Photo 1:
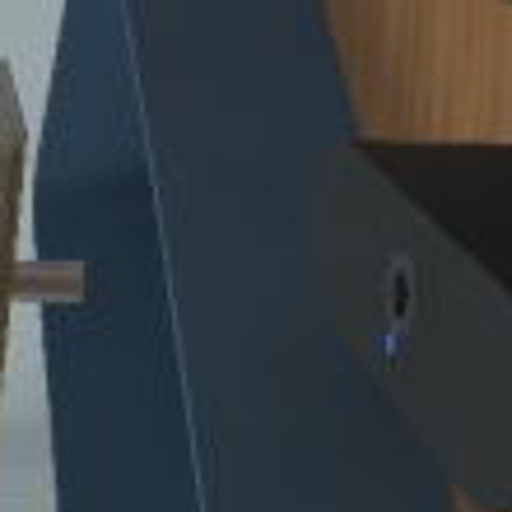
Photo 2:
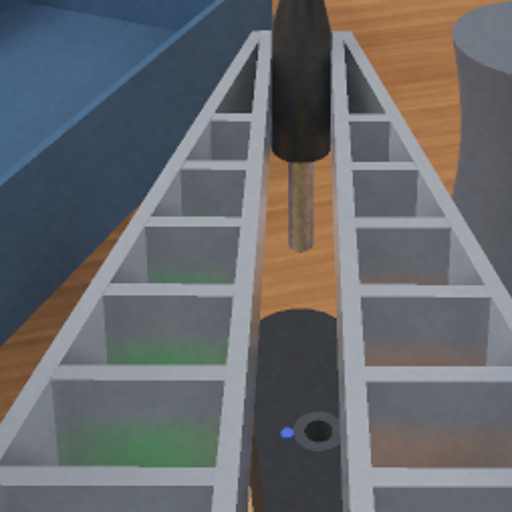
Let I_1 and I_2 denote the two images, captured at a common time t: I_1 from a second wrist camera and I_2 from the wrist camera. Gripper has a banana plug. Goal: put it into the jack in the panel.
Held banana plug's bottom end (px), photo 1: (86,282)
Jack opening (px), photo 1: (400,294)
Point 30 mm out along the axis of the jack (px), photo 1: (96,291)
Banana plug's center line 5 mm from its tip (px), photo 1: (35,281)
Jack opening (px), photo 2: (318,431)
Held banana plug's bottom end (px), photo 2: (300,247)
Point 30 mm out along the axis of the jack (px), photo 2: (320,274)
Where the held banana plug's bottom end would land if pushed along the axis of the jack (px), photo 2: (300,397)
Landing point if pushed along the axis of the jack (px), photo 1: (374,286)

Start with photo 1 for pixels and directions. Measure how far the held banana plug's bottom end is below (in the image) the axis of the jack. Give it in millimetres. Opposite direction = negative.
-1

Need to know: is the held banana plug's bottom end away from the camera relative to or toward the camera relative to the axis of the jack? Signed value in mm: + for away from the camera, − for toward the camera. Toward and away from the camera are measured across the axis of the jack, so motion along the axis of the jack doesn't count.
+8

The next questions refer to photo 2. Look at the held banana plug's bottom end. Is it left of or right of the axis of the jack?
Left

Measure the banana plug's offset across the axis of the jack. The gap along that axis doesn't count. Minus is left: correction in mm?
3 mm
